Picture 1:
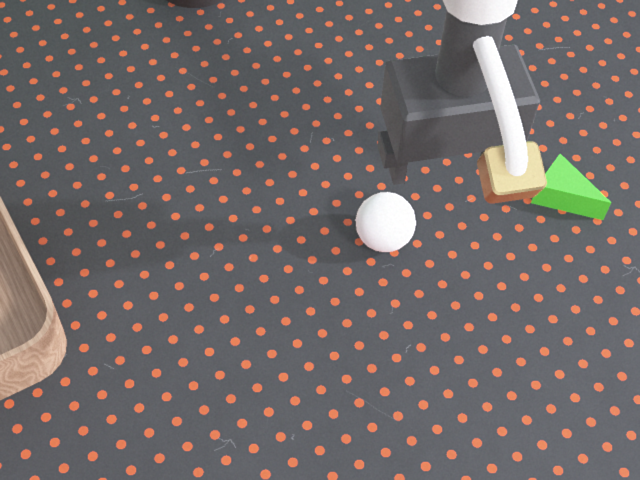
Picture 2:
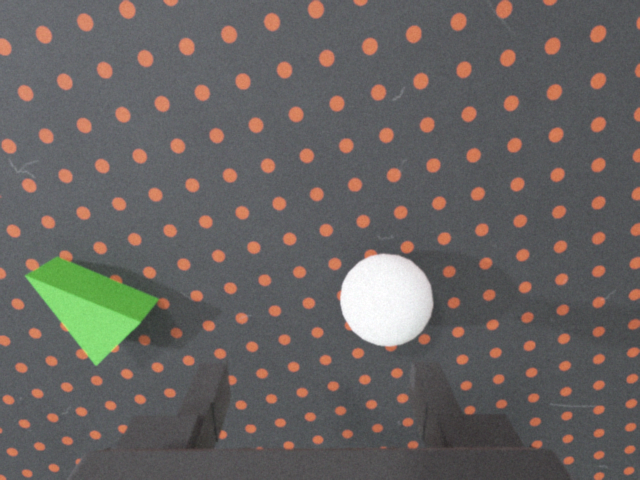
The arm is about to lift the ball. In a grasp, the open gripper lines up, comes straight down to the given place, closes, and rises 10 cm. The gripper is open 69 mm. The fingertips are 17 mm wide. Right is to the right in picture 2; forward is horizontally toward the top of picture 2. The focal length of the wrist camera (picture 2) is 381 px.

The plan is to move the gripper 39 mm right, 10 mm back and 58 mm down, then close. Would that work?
No.

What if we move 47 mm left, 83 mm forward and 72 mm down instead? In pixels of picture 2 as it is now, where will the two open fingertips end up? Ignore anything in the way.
(152, 138) and (294, 138)

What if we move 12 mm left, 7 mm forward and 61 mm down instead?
(230, 290) and (361, 289)

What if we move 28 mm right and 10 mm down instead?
(304, 363) and (473, 362)

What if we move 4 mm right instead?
(239, 379) and (420, 378)

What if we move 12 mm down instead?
(235, 360) and (403, 359)

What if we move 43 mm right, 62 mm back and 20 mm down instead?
(336, 455) and (477, 454)

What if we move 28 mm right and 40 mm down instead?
(306, 322) and (449, 321)
